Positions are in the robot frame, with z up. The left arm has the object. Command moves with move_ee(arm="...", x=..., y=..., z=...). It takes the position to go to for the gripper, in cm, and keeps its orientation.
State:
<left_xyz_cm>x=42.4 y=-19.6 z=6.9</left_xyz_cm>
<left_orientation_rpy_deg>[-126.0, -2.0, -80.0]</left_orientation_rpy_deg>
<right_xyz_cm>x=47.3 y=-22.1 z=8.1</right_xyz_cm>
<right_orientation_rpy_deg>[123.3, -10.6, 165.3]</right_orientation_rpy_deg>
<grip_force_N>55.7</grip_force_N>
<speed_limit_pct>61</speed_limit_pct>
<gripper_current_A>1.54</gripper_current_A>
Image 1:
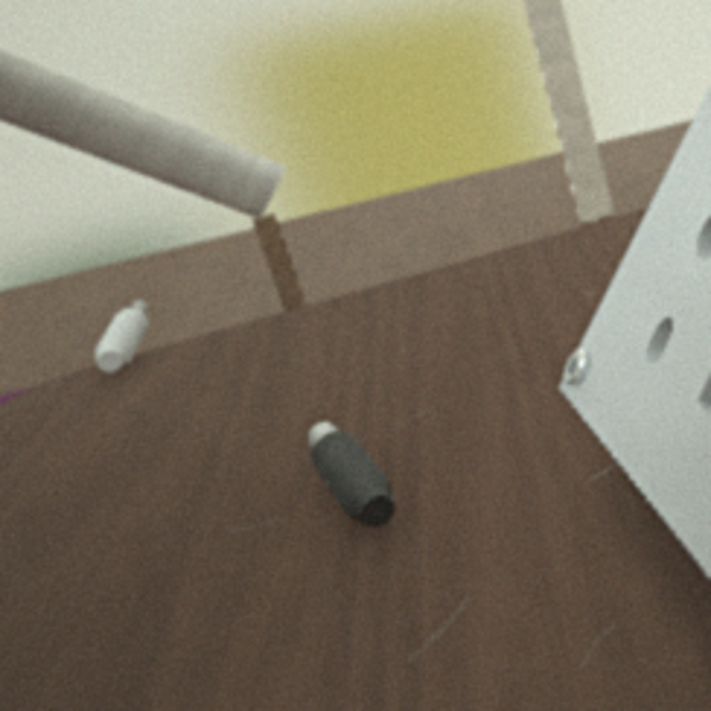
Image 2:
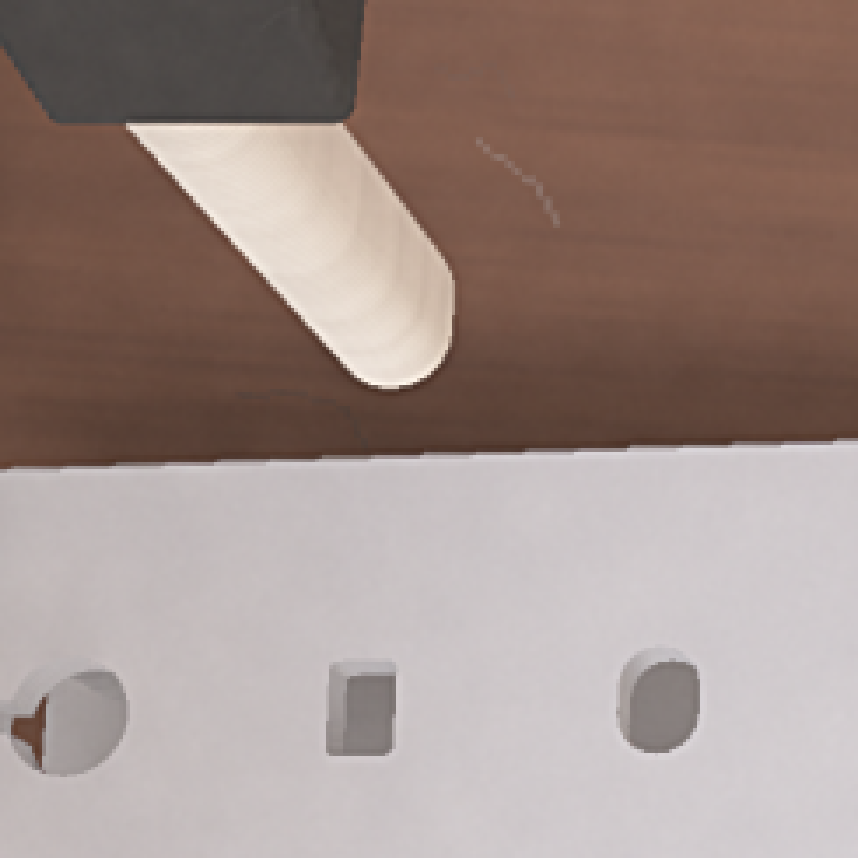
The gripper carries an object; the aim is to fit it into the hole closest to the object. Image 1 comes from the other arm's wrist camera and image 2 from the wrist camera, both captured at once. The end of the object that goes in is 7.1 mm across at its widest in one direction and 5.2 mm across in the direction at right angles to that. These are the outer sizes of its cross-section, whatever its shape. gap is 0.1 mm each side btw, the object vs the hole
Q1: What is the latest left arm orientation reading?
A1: [-126.0, -2.0, -80.0]
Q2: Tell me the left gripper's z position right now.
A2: 6.9 cm
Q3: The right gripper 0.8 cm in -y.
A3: move_ee(arm="right", x=47.3, y=-22.9, z=8.1)
